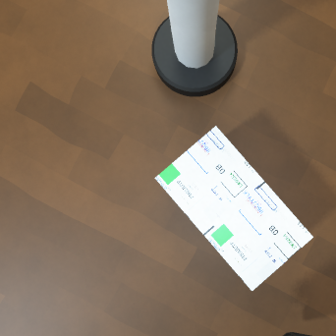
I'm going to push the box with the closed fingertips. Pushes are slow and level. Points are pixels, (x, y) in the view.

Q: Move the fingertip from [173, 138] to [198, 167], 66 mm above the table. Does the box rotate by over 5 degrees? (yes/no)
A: no
